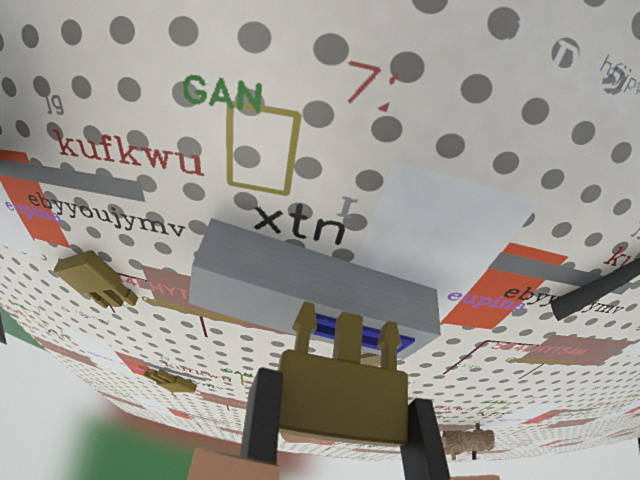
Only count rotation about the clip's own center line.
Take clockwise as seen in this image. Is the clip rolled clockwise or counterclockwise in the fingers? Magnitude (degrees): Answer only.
counterclockwise, 4 deg
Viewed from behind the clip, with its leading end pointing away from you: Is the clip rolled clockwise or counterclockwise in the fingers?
counterclockwise
